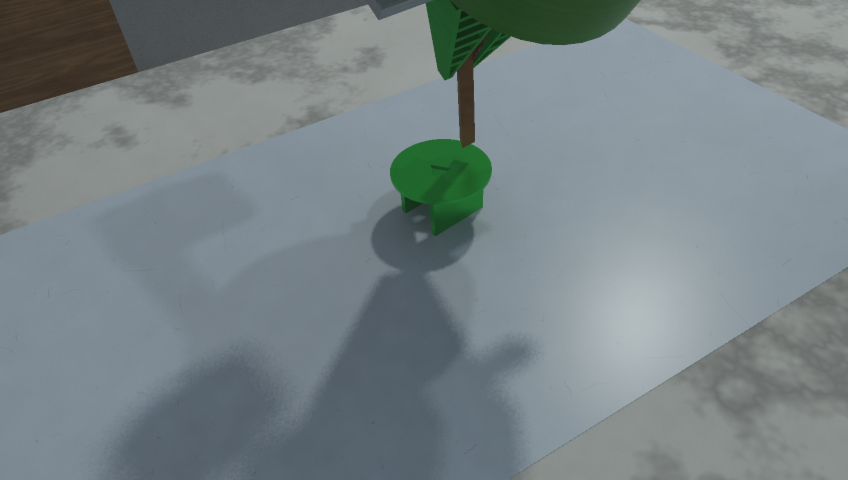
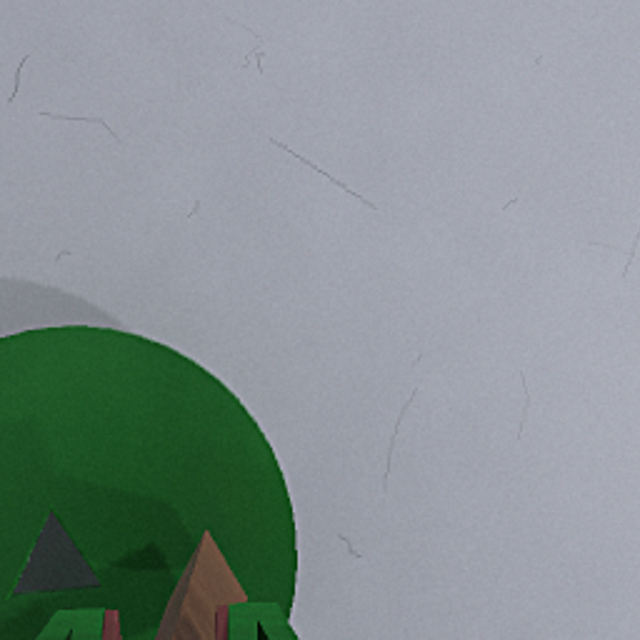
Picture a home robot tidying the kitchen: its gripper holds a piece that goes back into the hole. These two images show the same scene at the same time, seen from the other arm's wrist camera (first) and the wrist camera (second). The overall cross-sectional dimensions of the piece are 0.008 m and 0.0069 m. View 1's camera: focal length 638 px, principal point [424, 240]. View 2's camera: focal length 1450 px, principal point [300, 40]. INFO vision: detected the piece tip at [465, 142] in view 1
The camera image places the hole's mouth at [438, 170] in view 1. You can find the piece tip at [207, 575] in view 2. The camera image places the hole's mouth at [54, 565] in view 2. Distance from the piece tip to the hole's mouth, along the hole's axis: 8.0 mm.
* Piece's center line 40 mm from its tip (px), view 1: [463, 68]
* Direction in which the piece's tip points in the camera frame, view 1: [0.08, 0.71, 0.70]
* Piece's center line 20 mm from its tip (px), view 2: [192, 631]
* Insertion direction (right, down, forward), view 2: [-0.02, 0.12, 0.99]
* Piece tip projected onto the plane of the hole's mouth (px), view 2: [211, 556]
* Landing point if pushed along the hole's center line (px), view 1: [465, 156]

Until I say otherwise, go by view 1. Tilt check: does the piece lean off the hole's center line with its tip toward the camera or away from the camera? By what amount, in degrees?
Away, 0.7°

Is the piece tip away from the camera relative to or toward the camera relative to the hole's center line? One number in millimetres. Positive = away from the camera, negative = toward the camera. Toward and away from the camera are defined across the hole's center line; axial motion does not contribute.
10.2

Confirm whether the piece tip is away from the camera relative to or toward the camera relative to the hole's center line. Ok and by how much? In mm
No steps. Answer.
Away, 10.2 mm

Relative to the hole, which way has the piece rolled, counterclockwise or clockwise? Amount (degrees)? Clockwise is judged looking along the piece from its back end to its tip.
Clockwise, 3.4°

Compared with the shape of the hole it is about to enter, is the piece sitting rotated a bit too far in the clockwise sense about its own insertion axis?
Yes

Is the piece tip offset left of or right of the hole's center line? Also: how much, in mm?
Right, 13.3 mm
